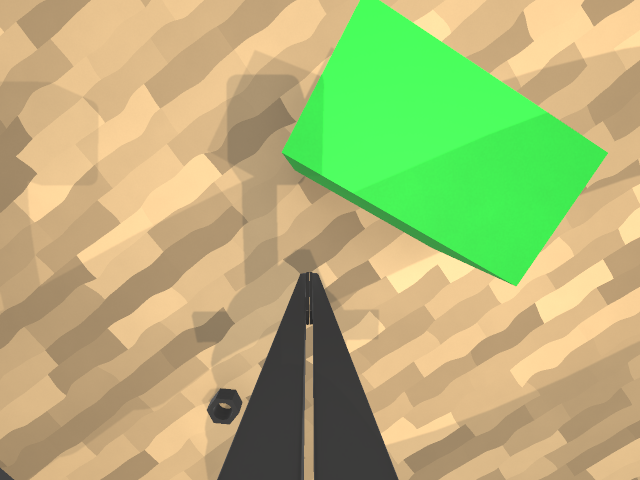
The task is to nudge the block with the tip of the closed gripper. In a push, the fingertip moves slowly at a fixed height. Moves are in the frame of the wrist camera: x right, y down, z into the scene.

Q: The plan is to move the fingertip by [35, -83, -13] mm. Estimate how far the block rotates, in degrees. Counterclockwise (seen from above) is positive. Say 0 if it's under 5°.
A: -41

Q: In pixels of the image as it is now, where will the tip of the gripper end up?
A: [383, 104]

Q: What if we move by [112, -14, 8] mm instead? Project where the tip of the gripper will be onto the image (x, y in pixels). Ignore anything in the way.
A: [518, 250]

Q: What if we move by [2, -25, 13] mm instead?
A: [314, 230]

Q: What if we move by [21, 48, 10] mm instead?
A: [349, 363]

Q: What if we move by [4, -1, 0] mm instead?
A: [317, 276]
